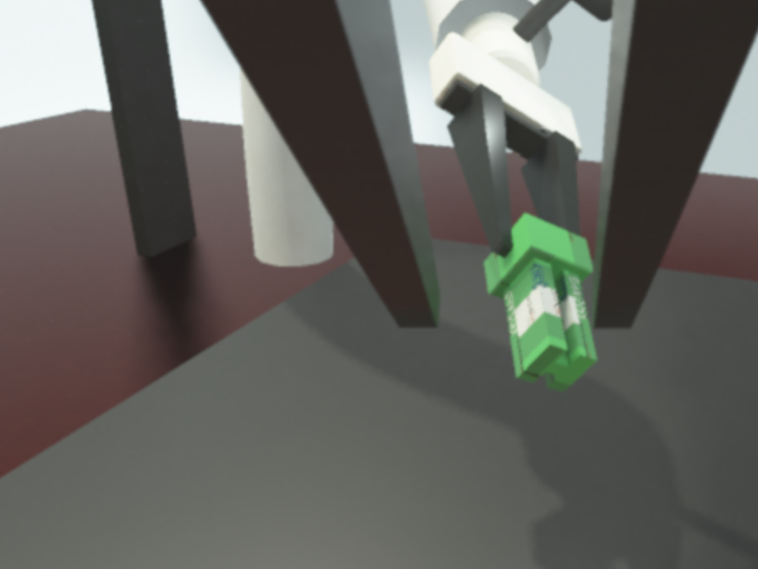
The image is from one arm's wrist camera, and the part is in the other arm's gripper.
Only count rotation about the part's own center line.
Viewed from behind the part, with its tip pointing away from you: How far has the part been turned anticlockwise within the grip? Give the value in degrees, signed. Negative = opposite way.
-4
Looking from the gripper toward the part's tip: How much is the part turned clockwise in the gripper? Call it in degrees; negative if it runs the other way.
4
